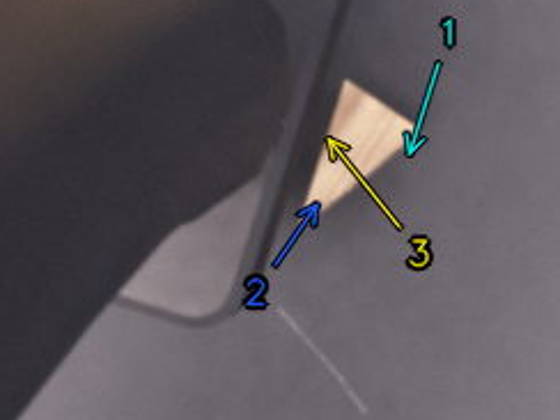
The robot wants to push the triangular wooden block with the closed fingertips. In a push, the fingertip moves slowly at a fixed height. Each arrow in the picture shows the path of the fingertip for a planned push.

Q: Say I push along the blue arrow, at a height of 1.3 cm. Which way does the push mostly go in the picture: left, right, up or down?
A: up

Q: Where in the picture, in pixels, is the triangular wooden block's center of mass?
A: (356, 147)

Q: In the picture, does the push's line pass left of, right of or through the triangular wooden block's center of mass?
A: Through it

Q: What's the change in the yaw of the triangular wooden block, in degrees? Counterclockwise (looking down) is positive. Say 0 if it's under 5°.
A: 0
